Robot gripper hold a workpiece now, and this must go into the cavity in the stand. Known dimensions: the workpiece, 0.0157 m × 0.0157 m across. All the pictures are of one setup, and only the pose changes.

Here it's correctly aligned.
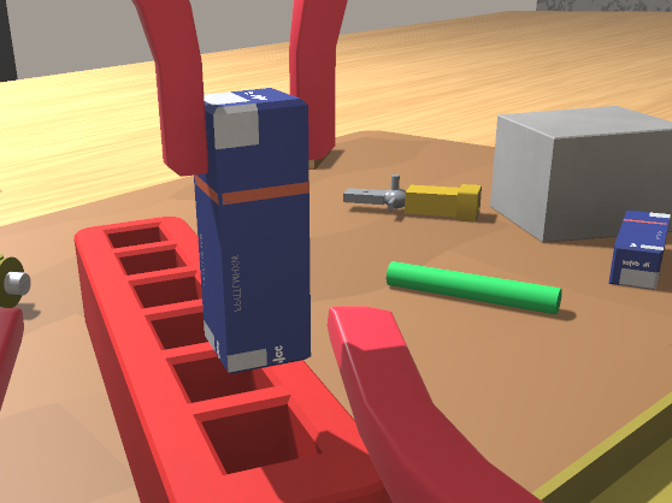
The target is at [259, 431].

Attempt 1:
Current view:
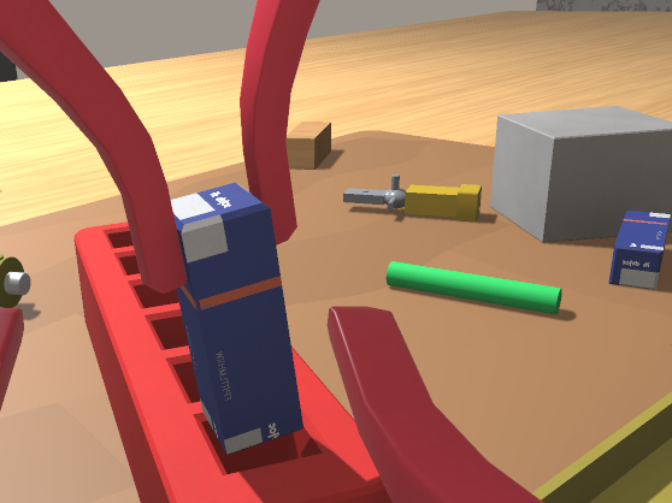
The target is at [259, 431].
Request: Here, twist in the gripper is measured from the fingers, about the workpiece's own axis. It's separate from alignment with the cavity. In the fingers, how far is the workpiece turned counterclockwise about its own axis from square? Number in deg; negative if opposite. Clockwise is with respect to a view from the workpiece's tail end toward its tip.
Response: -15
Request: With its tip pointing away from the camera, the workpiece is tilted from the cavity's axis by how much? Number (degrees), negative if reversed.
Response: 3
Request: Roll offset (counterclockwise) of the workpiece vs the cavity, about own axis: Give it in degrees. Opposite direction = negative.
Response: 1
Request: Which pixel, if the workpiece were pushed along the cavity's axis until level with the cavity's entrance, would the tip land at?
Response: [252, 427]

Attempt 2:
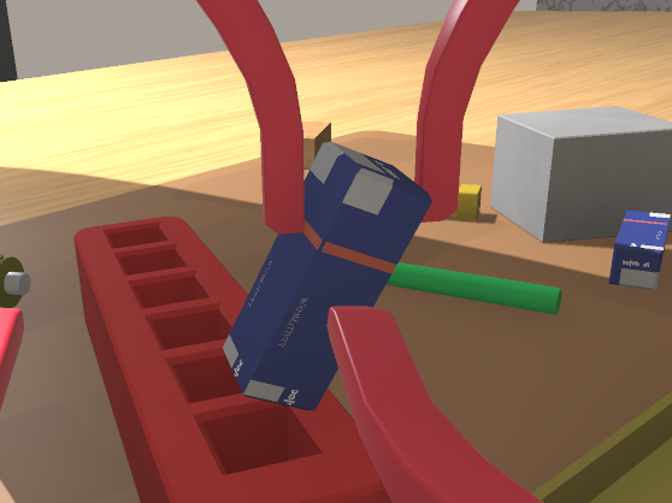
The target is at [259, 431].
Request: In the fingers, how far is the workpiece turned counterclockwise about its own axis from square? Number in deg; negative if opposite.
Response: 10
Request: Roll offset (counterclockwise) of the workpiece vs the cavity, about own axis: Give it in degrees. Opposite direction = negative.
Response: -1
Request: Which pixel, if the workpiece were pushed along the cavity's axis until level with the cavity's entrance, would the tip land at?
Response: [267, 422]

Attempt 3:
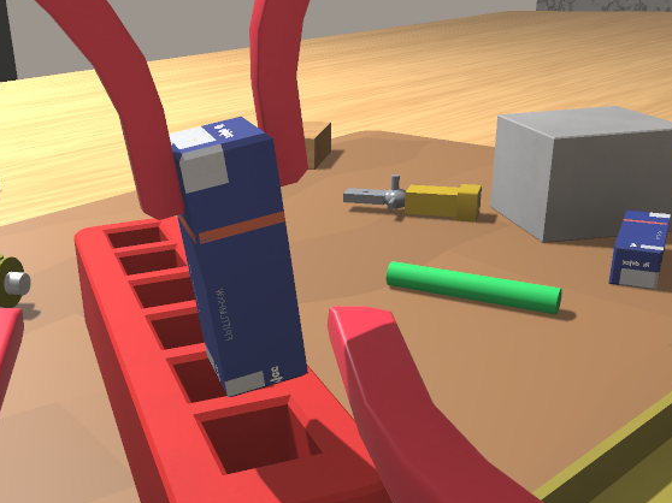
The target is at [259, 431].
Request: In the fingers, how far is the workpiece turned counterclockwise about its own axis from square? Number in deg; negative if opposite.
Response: -2
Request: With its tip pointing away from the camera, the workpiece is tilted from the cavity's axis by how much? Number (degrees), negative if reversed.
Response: 4
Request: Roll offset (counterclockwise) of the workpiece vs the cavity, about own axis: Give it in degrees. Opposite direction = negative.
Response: -2
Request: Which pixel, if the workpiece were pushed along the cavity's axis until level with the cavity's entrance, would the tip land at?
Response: [258, 425]

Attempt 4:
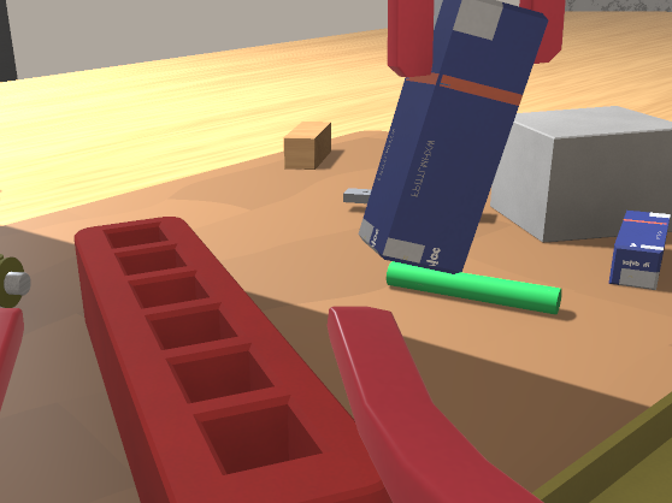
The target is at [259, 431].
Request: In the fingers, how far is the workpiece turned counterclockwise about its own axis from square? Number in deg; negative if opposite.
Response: -10
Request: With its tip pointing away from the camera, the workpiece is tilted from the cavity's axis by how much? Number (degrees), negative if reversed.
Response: -9
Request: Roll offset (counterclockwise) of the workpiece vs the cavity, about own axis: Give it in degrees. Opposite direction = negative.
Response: -11
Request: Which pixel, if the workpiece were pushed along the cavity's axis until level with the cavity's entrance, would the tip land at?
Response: [400, 398]

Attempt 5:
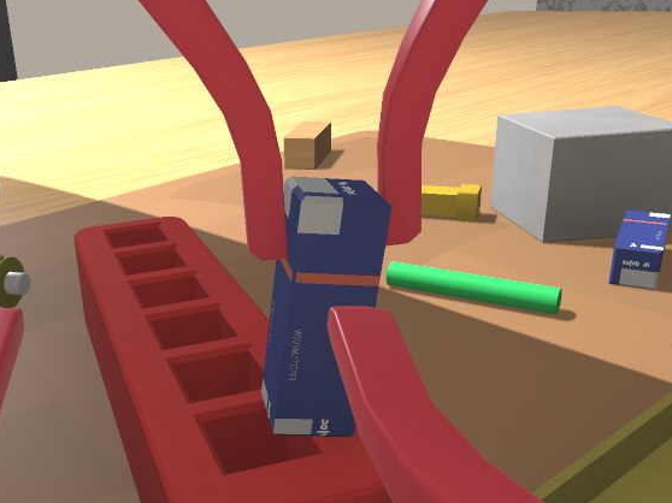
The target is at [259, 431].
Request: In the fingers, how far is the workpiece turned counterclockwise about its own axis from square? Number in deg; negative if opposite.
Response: 0
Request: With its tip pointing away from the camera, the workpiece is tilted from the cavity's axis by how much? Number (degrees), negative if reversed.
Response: -2
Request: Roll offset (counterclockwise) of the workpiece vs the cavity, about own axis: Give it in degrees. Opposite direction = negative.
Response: -11
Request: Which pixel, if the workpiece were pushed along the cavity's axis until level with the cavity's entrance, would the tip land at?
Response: [305, 422]

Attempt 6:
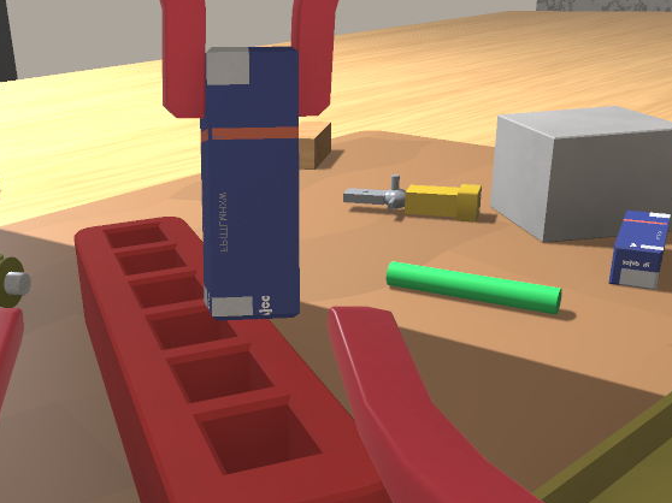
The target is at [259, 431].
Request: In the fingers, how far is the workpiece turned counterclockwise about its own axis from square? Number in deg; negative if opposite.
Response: -10
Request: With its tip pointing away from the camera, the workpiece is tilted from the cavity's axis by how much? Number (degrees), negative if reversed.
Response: -14
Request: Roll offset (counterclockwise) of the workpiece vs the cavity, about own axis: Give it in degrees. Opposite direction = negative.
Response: -10
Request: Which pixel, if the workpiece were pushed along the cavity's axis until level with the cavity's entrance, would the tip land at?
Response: [254, 426]

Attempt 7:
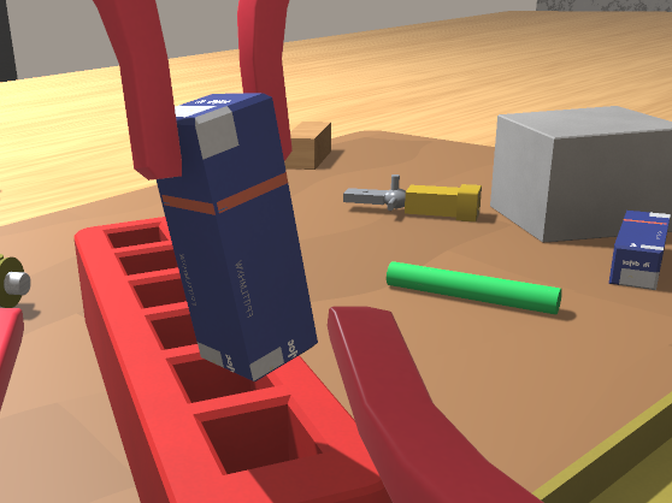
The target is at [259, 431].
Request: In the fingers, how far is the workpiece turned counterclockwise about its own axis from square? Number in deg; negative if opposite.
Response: -4
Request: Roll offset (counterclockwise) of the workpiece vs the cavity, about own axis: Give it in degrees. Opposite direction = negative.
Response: 21
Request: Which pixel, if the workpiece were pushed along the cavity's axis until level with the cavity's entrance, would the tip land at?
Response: [262, 436]
